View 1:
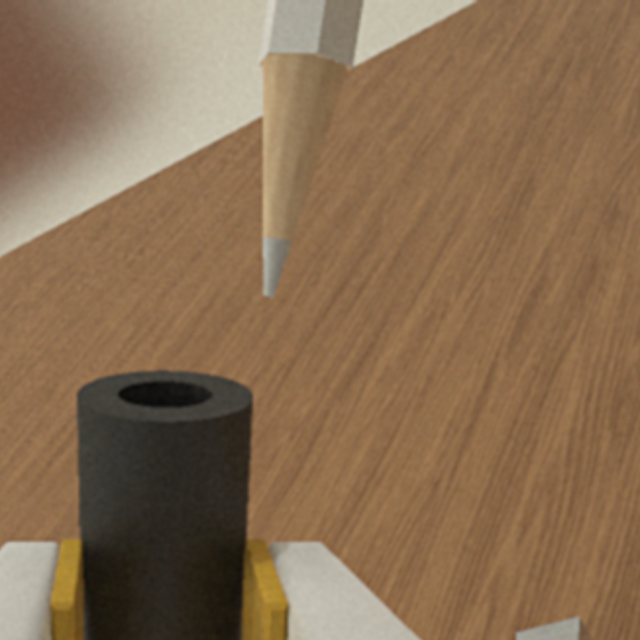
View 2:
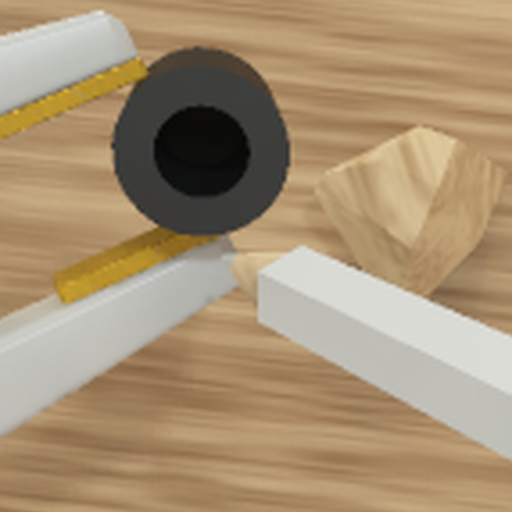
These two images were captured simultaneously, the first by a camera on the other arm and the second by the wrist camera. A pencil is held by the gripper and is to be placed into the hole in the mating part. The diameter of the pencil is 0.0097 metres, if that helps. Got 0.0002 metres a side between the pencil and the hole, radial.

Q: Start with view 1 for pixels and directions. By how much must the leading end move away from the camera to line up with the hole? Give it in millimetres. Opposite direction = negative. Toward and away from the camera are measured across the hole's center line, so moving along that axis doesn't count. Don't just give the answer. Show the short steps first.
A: Leading end at (268, 296), hole at (164, 394)
Gap along the axis ≈ 10.9 mm
Pushed straight in, it lands at (263, 399)
Its miss has a component of 3.7 px towards the camera
Scale that way ≈ 2.74 px/mm
Offset = 3.7 / 2.74 = 1.4 mm
Answer: 1.4
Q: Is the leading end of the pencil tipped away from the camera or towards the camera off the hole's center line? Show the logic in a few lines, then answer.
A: If it were straight, the pencil would be seen about 78° from end-on
It's seen about 94° from end-on
Its rear end leans 94 - 78 = 16° away from the camera, so its leading end points towards the camera
Answer: towards
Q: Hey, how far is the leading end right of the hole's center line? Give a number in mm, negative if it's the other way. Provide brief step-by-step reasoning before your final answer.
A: Leading end at (268, 296), hole at (164, 394)
Gap along the axis ≈ 10.9 mm
Pushed straight in, it lands at (263, 399)
Its miss has a component of 99.1 px right
Scale that way ≈ 9.48 px/mm
Offset = 99.1 / 9.48 = 10.5 mm
Answer: 10.5
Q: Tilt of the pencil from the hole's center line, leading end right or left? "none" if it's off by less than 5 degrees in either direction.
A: left
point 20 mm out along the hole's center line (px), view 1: (167, 201)
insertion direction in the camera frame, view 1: [0.00, 0.92, 0.40]
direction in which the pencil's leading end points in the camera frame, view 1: [-0.14, 0.98, 0.14]
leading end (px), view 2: (226, 258)
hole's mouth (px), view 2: (202, 152)
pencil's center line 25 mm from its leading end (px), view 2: (309, 299)
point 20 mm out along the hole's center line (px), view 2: (201, 171)
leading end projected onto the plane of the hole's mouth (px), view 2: (225, 244)
